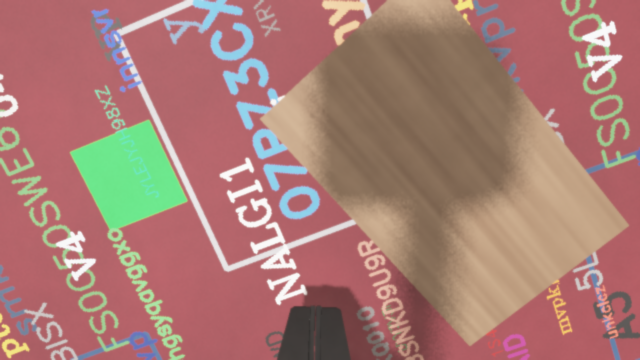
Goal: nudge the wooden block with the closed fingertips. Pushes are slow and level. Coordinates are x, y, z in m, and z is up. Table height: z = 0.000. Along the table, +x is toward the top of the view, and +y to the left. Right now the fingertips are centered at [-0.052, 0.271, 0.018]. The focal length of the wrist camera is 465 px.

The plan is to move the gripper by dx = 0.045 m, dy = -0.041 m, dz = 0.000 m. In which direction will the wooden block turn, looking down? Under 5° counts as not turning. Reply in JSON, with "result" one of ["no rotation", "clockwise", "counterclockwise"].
{"result": "counterclockwise"}
